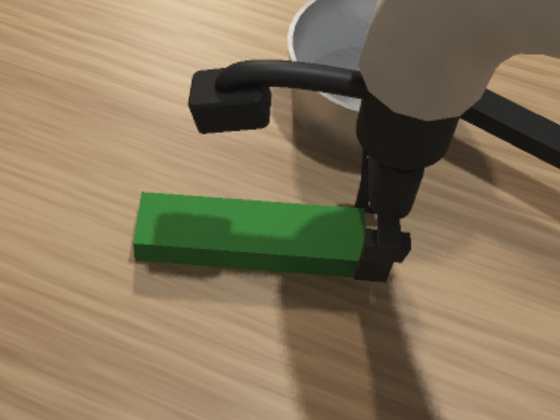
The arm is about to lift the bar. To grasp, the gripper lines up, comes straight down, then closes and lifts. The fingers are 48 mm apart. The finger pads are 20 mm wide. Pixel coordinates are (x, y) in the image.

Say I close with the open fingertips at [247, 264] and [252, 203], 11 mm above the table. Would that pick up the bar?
Yes
